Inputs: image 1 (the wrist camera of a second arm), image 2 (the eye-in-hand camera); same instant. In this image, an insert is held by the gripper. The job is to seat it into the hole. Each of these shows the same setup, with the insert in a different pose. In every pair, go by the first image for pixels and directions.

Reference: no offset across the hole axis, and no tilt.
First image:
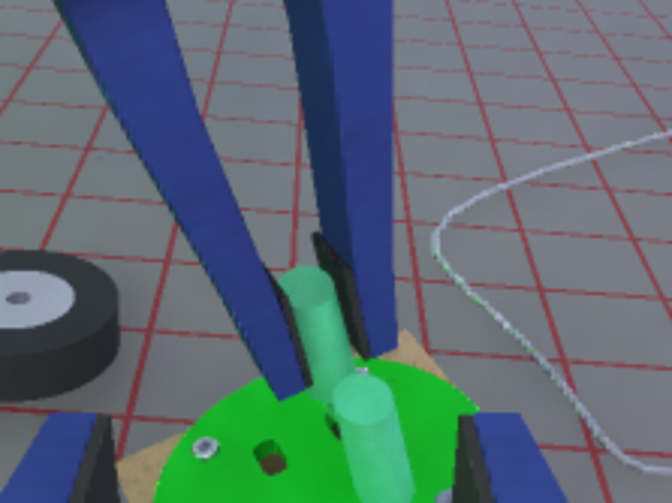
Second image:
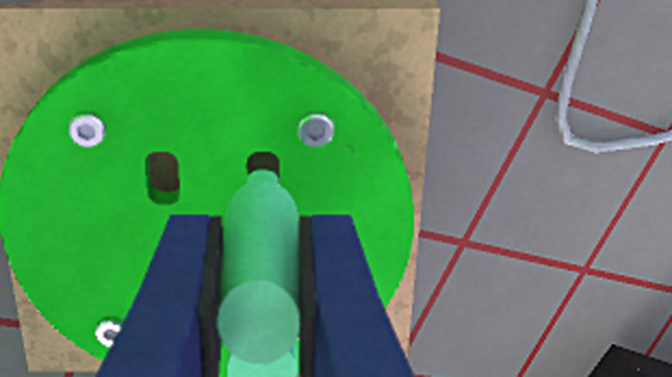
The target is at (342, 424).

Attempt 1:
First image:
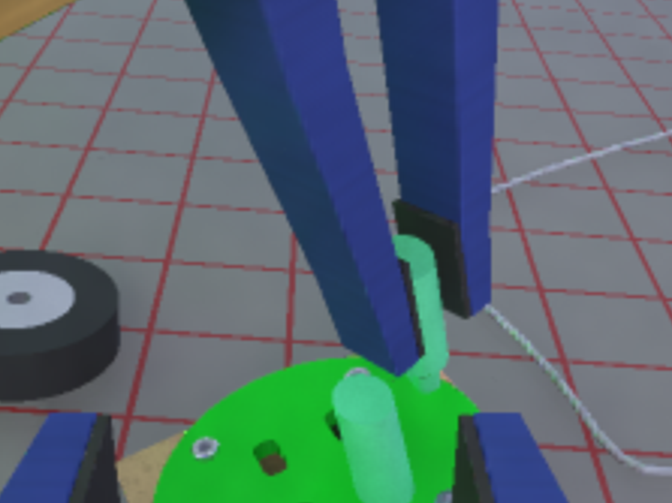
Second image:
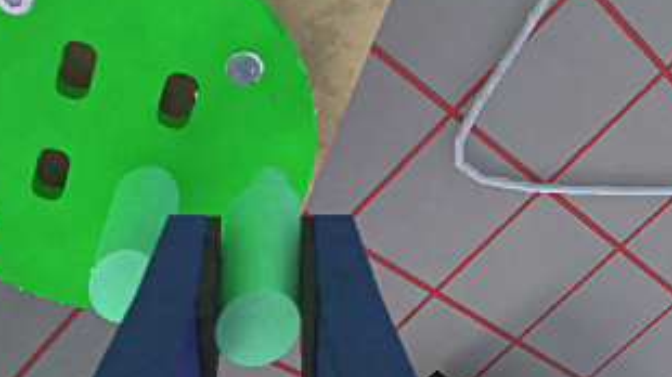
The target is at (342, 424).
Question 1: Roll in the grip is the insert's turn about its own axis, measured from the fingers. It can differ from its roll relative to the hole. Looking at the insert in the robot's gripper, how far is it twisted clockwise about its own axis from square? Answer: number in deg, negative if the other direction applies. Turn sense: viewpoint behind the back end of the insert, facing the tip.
20.0
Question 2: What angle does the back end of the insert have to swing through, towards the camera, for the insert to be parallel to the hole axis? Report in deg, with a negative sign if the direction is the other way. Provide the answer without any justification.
-3.1
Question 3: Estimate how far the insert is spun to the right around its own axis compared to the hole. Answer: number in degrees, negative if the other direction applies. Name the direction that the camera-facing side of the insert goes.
-1.3
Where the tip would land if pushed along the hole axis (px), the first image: (428, 407)
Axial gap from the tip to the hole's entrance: 0.0087 m
